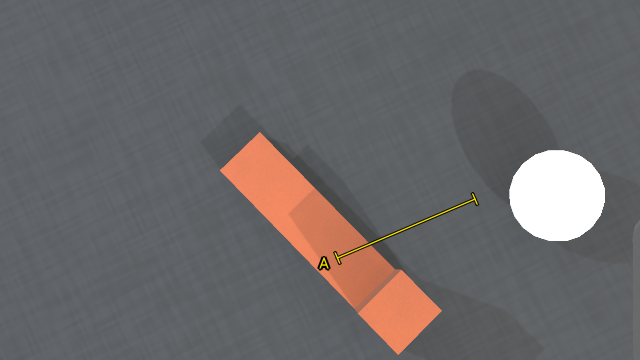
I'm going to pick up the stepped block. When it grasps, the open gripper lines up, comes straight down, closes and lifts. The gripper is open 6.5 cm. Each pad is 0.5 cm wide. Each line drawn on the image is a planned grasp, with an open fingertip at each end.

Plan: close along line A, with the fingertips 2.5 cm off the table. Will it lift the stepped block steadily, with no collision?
No
